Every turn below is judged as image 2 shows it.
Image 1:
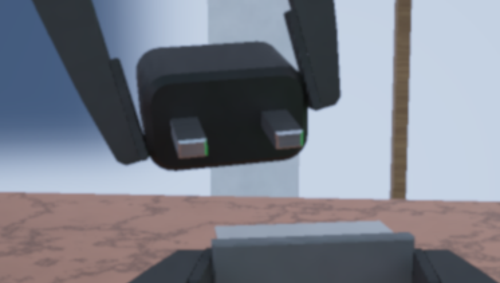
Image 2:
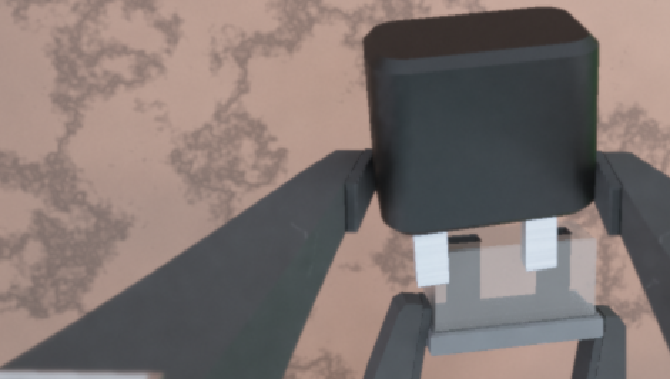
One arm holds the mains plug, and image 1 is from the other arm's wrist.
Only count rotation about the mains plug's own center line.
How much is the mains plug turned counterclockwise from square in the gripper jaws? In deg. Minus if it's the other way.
12
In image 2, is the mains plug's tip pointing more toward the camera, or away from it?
away
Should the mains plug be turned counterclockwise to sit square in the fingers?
no
